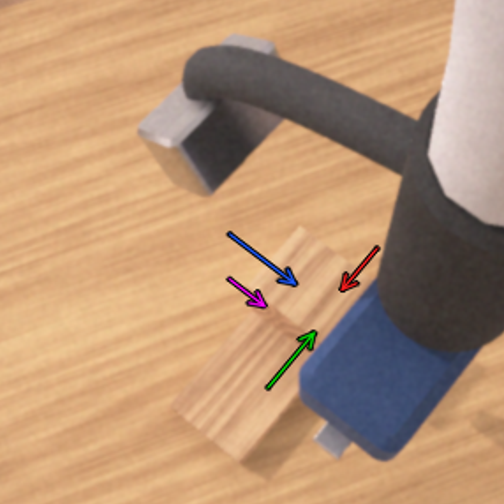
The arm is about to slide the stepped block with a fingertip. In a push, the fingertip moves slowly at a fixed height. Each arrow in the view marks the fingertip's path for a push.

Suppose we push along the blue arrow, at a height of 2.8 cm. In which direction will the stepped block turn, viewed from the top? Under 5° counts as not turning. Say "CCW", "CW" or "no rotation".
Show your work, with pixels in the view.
The push goes from (229, 234) to (294, 283).
In the view, it goes mostly right.
The center of mass is at (291, 326). Projected to the push's height, it's at (291, 318).
The push's line passes above the center of mass.
Pushing right, above the center of mass, turns it clockwise.
Answer: CW
